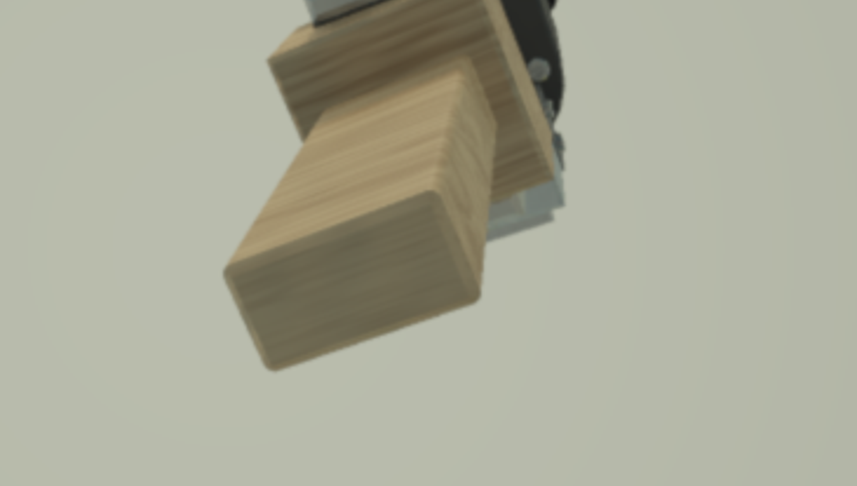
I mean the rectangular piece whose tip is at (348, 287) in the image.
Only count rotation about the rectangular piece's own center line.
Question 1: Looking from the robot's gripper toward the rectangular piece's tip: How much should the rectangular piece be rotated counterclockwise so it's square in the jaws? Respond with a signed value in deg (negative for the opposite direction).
+2
